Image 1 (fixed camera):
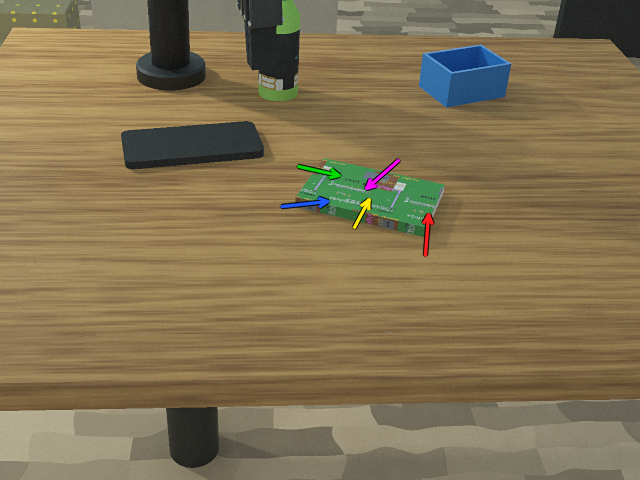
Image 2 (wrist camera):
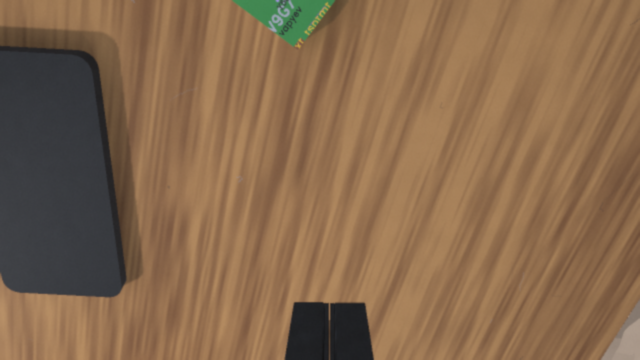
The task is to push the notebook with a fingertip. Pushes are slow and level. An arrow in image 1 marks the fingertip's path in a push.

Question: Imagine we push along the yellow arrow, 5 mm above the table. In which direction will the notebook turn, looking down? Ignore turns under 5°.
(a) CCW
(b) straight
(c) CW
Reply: b
